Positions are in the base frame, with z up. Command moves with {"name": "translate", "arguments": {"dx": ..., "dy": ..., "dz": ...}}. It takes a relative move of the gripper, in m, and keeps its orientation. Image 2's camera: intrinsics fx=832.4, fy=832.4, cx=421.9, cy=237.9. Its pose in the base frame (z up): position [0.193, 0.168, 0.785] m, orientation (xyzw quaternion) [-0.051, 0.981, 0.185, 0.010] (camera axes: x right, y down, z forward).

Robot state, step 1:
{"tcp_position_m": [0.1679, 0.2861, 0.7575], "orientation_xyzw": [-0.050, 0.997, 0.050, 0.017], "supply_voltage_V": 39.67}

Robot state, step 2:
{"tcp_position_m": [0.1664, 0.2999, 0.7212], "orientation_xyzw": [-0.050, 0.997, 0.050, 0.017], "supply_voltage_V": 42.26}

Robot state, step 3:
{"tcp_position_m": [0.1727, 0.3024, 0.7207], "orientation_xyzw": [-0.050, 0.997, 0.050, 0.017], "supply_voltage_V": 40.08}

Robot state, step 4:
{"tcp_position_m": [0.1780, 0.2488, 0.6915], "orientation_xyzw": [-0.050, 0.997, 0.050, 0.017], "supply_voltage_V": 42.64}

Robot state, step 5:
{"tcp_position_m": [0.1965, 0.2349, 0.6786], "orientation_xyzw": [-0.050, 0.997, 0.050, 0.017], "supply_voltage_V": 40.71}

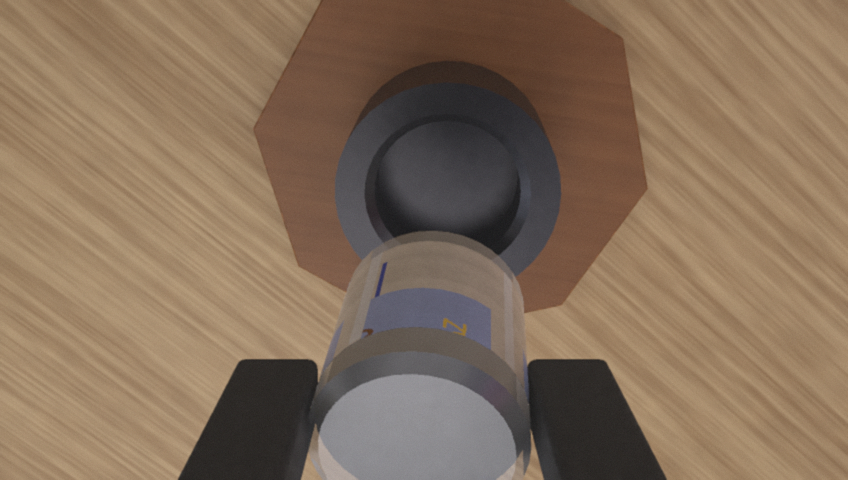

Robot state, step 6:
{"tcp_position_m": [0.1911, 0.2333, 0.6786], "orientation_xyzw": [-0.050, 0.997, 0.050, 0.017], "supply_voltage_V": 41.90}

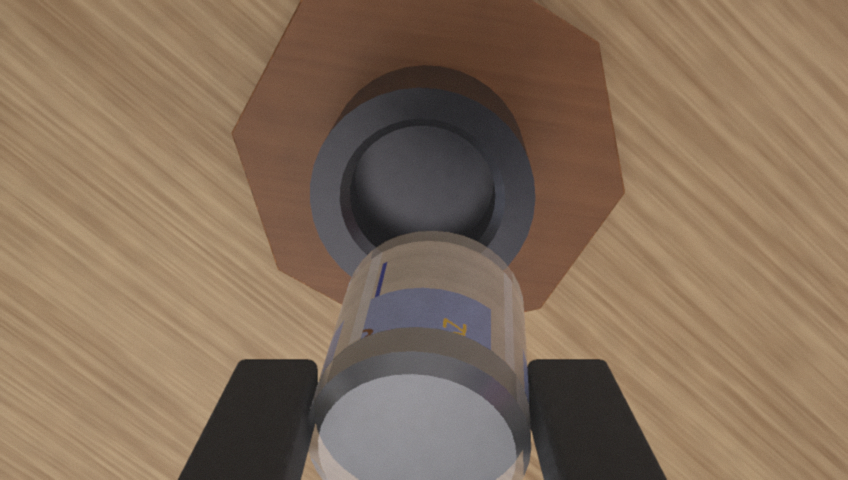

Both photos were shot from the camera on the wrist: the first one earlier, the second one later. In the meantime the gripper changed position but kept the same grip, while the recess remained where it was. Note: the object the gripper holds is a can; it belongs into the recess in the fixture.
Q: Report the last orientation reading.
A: [-0.050, 0.997, 0.050, 0.017]
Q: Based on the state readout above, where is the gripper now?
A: [0.1911, 0.2333, 0.6786]
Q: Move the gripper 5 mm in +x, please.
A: {"name": "translate", "arguments": {"dx": 0.0050, "dy": 0.0000, "dz": 0.0000}}
